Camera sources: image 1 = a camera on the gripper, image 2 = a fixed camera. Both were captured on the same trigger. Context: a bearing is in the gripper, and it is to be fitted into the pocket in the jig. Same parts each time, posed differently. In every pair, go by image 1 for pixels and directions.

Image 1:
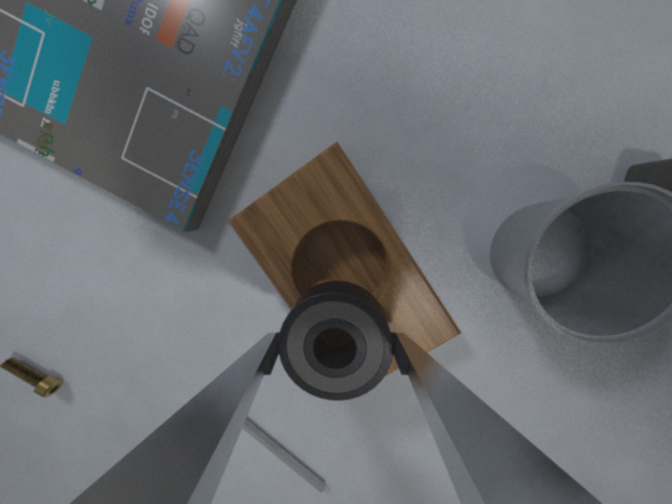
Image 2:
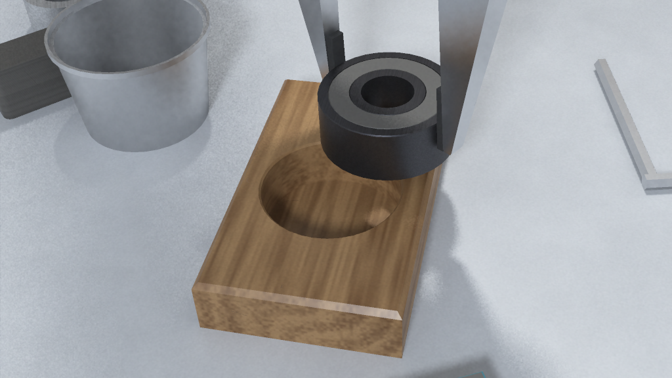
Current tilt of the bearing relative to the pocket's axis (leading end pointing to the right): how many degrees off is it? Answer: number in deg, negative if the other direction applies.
0
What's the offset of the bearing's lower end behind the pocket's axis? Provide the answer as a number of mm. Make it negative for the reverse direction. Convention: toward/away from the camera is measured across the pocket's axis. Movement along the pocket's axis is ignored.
22.5
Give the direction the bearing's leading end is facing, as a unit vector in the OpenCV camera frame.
[0.06, -0.15, 0.99]

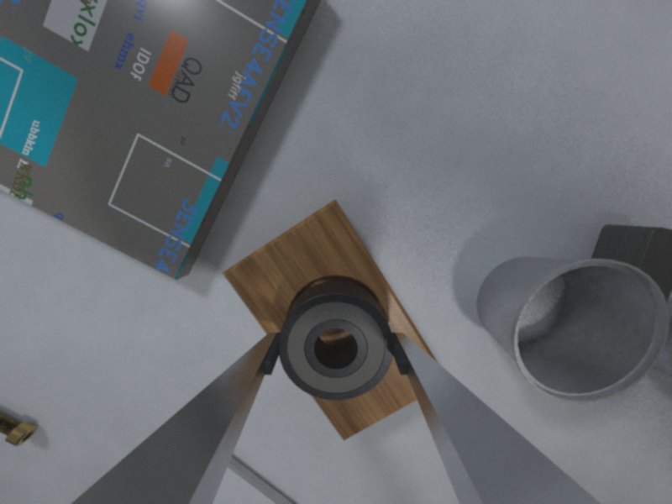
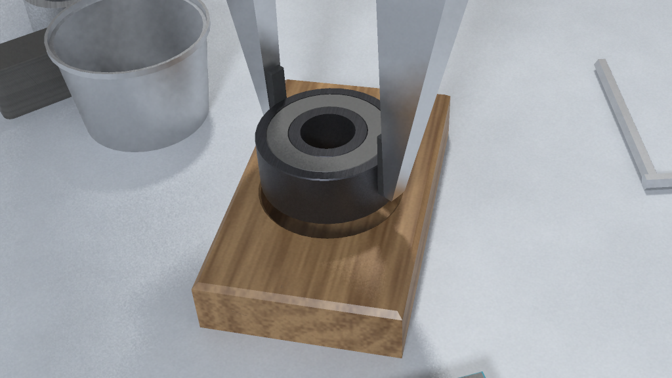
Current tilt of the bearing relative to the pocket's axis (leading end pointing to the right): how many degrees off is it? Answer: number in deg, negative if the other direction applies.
0
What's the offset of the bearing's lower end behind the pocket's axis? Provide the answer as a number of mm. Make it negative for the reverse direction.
0.1
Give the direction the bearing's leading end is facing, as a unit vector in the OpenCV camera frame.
[0.00, -0.16, 0.99]

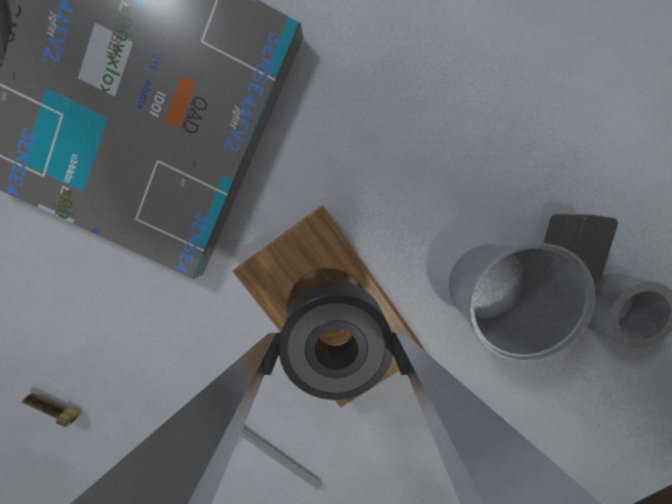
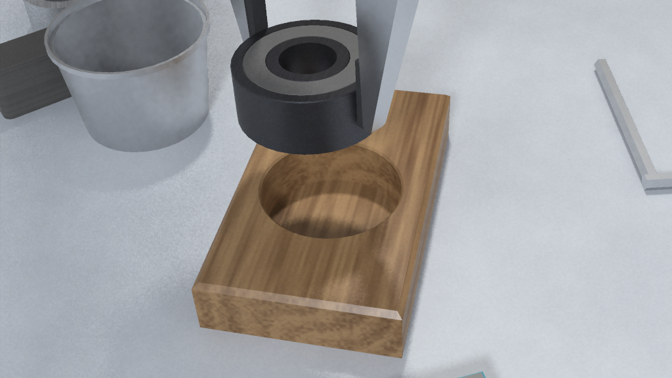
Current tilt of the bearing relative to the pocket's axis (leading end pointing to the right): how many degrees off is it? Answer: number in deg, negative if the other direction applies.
-2
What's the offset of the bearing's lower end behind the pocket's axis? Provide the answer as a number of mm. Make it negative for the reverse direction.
-2.2
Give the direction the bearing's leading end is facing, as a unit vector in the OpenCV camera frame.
[-0.03, -0.19, 0.98]

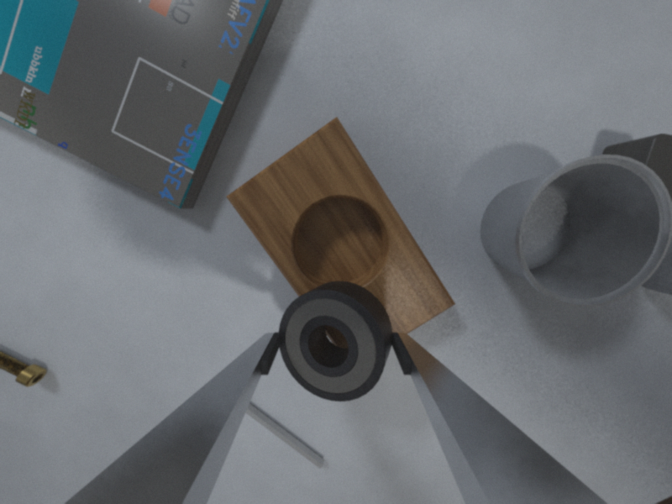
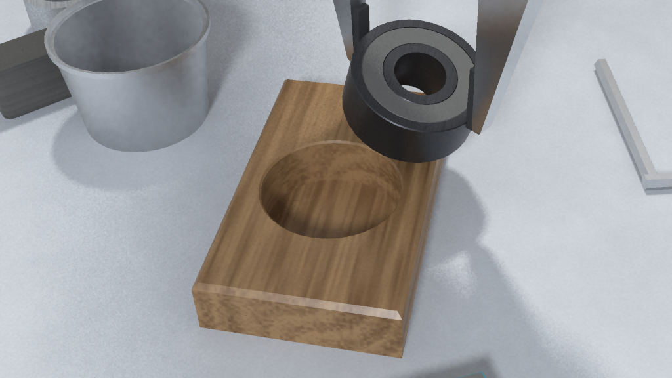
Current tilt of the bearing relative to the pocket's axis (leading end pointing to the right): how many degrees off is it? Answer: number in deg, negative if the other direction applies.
20
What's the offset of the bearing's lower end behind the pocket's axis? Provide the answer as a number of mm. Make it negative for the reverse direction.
32.8
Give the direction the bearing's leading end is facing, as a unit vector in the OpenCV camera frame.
[0.34, -0.09, 0.93]

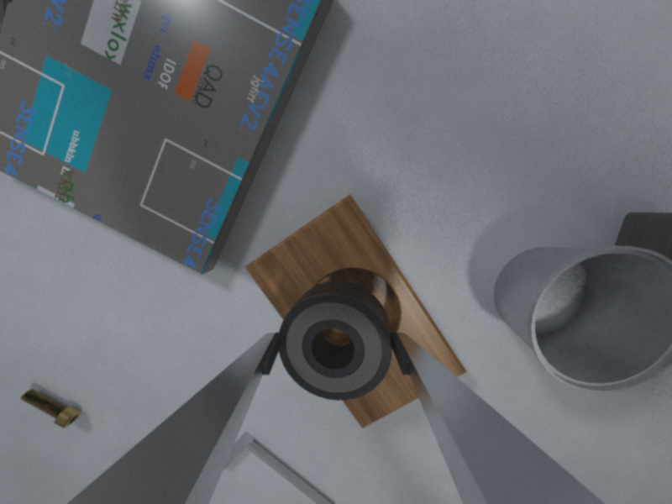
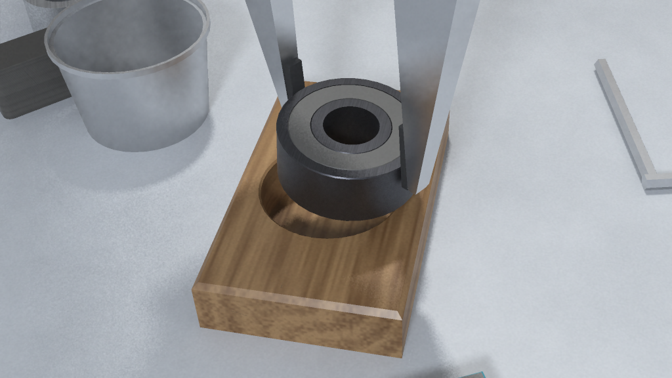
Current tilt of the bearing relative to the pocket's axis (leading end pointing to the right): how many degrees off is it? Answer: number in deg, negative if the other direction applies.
6
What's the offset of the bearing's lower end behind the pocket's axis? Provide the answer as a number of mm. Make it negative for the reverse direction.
2.4
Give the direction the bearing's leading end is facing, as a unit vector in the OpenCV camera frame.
[0.15, -0.17, 0.97]
